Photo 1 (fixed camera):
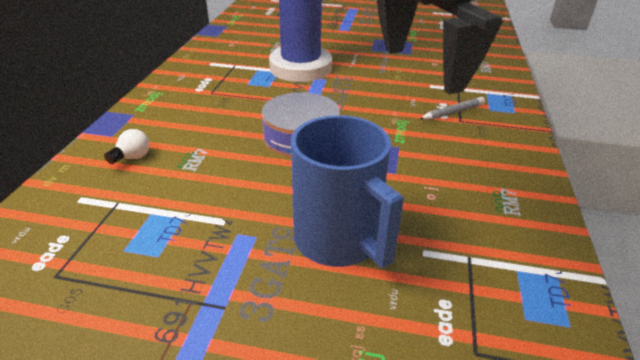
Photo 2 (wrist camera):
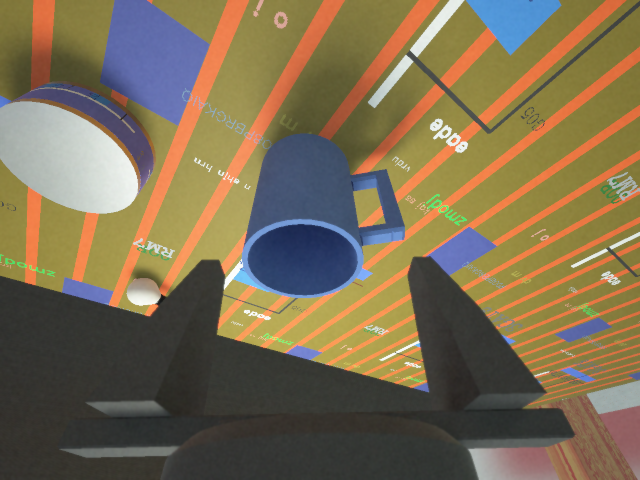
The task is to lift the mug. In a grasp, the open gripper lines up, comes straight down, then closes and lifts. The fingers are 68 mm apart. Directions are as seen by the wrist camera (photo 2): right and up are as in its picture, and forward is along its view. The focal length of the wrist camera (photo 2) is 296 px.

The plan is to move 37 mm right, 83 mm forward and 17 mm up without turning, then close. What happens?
It's held firmly, and lifts cleanly.

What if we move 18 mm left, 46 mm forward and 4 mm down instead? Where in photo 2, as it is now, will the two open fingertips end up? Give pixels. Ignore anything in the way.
[215, 267] and [347, 265]

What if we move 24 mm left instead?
[155, 267] and [343, 265]

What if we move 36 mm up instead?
[222, 168] and [410, 166]

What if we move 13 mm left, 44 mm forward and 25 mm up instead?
[225, 211] and [359, 209]

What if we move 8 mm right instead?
[243, 267] and [431, 265]

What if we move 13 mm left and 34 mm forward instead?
[218, 261] and [360, 259]

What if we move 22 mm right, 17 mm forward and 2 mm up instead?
[287, 259] and [449, 256]

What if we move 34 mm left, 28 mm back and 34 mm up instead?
[58, 148] and [315, 145]
